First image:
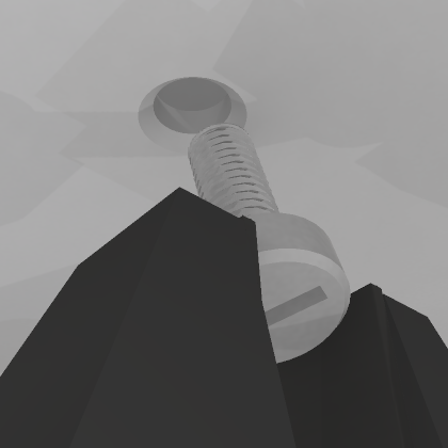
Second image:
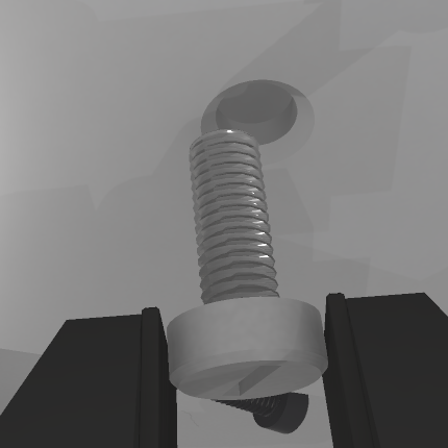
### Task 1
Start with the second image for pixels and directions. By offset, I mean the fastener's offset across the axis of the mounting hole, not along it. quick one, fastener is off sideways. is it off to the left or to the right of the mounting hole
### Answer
to the left

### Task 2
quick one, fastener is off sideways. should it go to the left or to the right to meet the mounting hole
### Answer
to the right

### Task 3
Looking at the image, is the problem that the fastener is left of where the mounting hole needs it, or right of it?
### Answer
It's left of it.

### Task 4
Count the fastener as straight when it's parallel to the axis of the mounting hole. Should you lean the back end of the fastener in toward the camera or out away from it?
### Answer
toward

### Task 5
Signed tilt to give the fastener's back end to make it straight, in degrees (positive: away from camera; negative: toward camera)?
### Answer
-14.5°
